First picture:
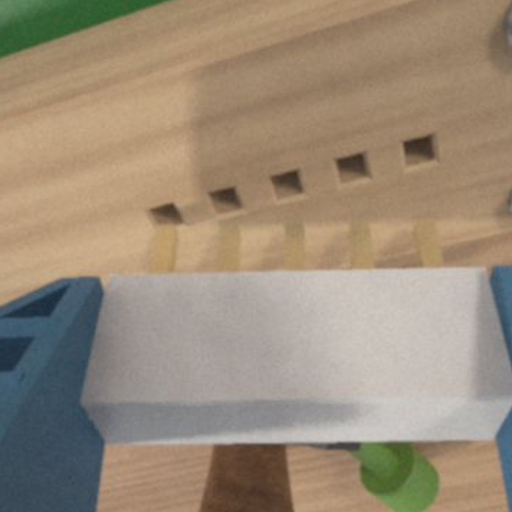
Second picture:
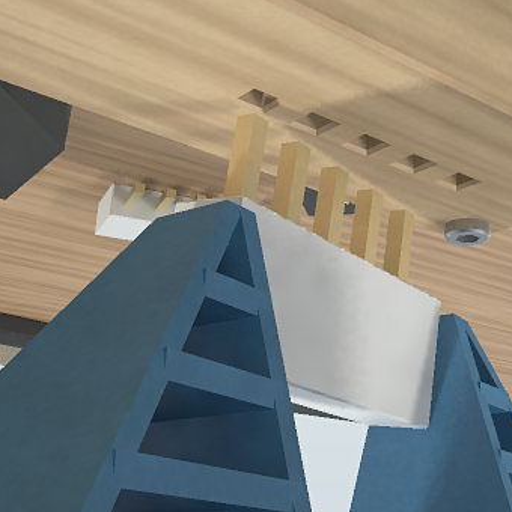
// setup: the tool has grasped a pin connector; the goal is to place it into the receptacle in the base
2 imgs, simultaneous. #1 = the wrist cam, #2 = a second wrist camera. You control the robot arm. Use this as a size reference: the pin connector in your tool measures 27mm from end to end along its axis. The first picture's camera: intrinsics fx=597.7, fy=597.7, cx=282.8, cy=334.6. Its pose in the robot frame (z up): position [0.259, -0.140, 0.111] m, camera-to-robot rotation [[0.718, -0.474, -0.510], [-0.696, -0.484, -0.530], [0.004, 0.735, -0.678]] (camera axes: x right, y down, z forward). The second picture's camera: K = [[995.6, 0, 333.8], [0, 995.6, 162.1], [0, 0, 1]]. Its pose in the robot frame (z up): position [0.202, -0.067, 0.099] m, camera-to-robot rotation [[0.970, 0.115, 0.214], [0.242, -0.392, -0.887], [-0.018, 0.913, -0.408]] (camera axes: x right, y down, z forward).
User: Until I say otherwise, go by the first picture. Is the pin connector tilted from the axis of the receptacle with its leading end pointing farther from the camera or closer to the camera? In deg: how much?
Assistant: closer, 7.5°

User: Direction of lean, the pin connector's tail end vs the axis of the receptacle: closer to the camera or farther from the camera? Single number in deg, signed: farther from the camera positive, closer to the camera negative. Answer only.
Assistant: 7.5
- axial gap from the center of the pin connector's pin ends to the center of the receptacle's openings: 2 mm
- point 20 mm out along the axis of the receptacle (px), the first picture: [288, 302]
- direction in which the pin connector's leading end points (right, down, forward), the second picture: [0.13, -0.93, 0.34]
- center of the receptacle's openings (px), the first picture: [287, 187]

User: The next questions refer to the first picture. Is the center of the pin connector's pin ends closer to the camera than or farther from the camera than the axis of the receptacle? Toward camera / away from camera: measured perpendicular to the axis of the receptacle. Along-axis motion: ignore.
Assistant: farther
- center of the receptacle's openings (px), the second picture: [365, 145]
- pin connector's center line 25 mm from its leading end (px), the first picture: [297, 405]
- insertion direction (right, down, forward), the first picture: [0.00, -0.74, 0.68]
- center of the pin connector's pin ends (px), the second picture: [335, 170]

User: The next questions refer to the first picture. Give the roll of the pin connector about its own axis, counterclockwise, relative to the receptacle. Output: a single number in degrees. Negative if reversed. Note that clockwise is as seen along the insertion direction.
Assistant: -14.8

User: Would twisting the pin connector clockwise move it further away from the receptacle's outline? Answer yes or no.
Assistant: Yes
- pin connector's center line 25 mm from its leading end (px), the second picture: [306, 379]
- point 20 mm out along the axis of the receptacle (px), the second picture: [365, 310]
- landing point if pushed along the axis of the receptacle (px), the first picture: [294, 220]
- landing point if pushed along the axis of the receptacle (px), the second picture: [335, 156]
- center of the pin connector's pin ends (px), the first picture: [294, 229]
